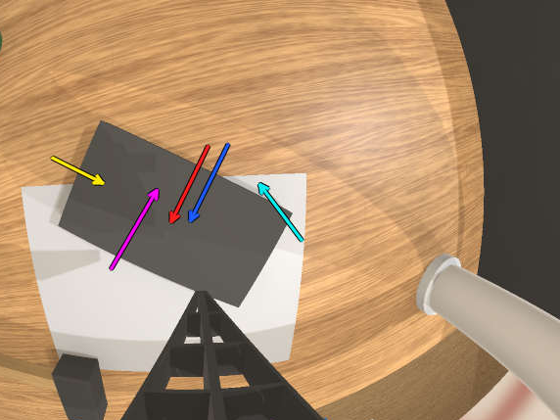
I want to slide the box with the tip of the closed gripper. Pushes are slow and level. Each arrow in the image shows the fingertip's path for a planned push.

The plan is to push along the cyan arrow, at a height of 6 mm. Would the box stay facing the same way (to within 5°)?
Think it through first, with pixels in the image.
The push goes from [301, 240] to [260, 184].
In the image, it goes mostly up.
The center of mass is at [173, 217].
The push's line passes right of the center of mass.
Pushing up, right of the center of mass, turns it counterclockwise.
Answer: No
